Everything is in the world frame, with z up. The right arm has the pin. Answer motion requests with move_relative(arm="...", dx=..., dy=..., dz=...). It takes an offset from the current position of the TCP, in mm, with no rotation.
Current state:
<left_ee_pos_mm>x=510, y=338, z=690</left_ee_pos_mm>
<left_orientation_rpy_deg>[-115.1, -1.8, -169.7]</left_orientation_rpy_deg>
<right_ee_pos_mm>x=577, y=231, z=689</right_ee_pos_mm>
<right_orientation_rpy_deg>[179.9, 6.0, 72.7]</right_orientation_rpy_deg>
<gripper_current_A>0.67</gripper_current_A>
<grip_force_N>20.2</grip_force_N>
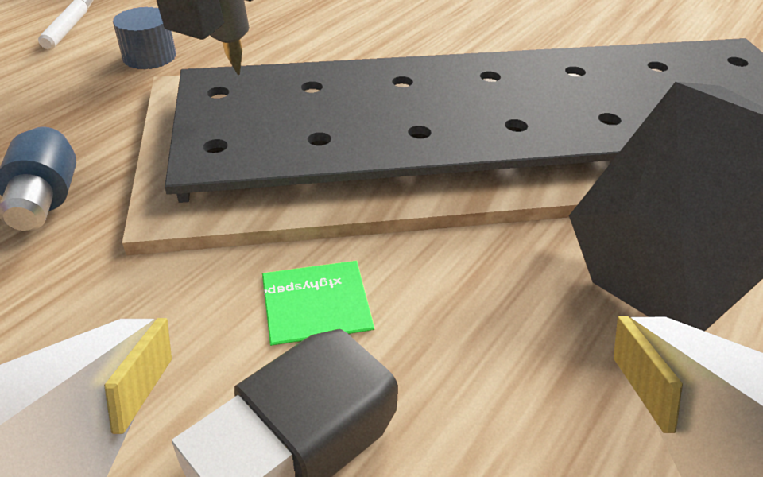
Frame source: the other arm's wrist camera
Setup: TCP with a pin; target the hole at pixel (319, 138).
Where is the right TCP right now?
x=577, y=231, z=689
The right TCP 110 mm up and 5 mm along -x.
move_relative(arm="right", dx=-5, dy=0, dz=110)
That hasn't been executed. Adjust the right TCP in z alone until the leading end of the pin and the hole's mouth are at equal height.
move_relative(arm="right", dx=0, dy=0, dz=-15)
